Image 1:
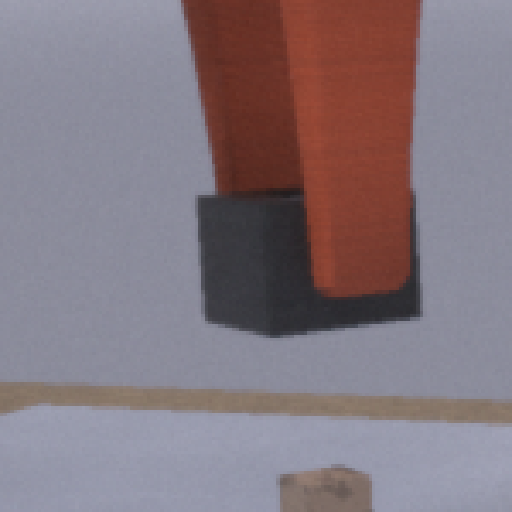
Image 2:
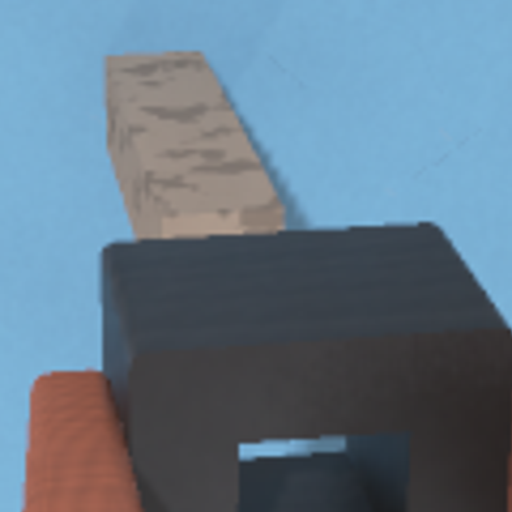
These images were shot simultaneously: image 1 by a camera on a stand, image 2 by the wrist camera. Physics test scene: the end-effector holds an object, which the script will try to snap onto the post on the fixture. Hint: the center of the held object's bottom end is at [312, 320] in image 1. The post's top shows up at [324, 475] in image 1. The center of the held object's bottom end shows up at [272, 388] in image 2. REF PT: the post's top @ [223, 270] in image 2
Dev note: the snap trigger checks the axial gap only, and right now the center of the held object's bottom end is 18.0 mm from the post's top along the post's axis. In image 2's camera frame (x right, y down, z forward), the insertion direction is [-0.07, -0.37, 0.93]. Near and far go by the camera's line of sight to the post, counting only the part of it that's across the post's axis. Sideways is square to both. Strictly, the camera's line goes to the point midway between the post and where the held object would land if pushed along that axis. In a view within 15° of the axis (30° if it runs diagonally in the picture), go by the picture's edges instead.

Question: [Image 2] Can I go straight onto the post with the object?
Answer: Yes. It's lined up and straight, so push it straight on.
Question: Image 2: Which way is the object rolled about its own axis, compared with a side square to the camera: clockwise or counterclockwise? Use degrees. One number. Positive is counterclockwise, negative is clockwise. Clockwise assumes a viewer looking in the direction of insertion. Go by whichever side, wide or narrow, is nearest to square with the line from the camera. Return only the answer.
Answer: -20
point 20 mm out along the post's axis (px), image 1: [313, 302]
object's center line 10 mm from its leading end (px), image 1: [307, 232]
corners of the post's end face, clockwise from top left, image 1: [278, 475], [340, 465], [370, 475], [308, 486]
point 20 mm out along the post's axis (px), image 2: [278, 407]
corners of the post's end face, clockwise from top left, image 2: [161, 216], [284, 209], [283, 323], [163, 331]
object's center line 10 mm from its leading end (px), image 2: [306, 472]
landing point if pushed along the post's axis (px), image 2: [223, 267]
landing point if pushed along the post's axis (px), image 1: [322, 475]
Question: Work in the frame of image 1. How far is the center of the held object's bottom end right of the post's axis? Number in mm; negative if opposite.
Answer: 0
